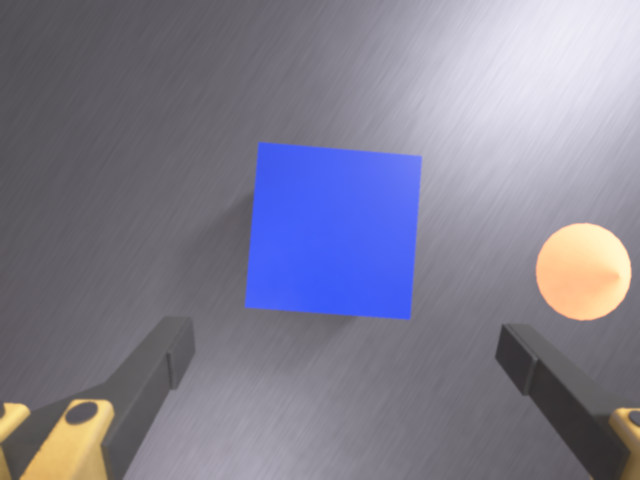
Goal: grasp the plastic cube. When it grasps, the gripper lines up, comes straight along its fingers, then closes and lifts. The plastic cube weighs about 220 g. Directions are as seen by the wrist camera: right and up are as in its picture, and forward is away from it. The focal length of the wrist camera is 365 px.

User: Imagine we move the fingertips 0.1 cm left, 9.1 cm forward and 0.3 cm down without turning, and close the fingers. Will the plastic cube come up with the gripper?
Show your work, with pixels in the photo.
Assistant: Open fingertips: [254, 294] and [409, 298]
Their height above the table: 1.5 cm
Way in: clear.
The fingers overlap it by 1.8 cm from their tips.
Width at the pads: 6.2 cm
Once gripped, the pads press on it head-on.
Weight: about 220 g
Center of mass: [330, 233]
The pads can hold that.
Answer: Yes.
